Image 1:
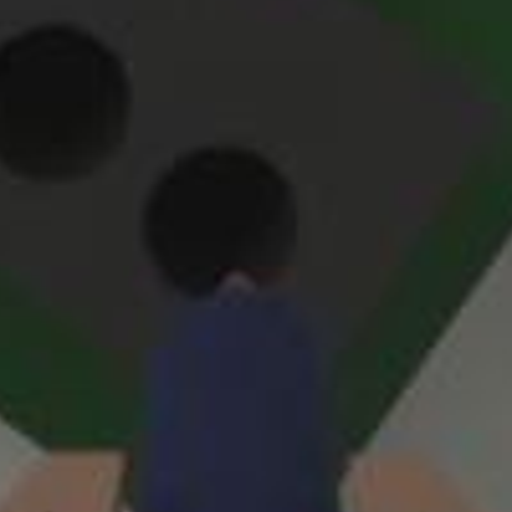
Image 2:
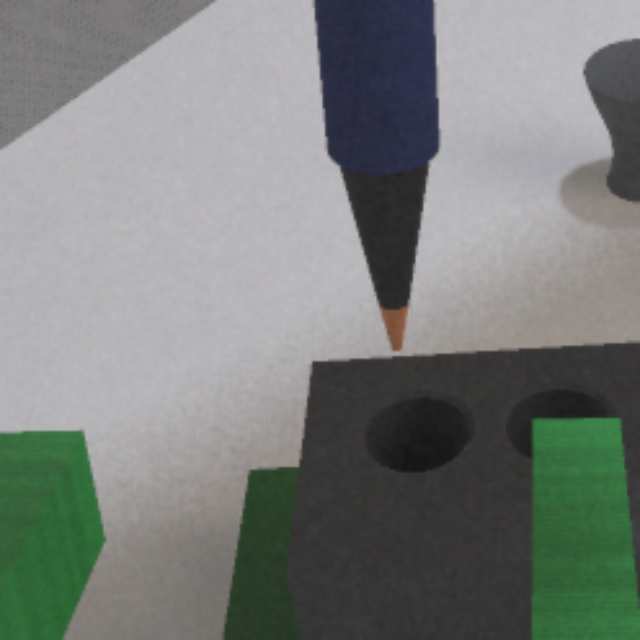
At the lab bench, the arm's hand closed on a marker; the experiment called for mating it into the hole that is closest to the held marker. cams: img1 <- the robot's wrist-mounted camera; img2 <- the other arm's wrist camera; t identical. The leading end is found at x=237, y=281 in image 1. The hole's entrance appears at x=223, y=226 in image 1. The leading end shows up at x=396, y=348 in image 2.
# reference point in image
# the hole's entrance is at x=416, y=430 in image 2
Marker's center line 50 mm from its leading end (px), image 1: x=236, y=482
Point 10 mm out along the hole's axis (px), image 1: x=235, y=247
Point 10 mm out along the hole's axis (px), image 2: x=408, y=373
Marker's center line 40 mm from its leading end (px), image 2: x=377, y=47
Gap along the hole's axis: 12.6 mm
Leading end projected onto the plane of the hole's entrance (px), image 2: x=407, y=420
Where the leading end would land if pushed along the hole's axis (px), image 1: x=222, y=252
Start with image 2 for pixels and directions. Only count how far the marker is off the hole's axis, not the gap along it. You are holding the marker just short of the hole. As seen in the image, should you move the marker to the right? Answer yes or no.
Yes
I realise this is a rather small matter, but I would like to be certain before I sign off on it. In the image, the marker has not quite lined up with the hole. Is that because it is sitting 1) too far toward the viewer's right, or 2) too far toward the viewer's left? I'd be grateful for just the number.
2
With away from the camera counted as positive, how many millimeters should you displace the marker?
-2.0 mm
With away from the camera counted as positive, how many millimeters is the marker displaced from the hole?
2.0 mm
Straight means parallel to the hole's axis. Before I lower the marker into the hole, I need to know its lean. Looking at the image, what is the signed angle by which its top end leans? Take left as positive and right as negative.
-4°
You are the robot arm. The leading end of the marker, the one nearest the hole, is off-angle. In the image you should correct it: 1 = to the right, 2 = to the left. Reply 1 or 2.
1
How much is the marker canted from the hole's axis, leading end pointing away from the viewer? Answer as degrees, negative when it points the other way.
-6
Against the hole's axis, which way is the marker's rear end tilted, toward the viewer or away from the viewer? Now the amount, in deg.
Away, 6 deg
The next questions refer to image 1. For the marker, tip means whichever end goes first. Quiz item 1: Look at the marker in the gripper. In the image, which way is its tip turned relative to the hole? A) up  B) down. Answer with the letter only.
A
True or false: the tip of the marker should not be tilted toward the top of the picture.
True
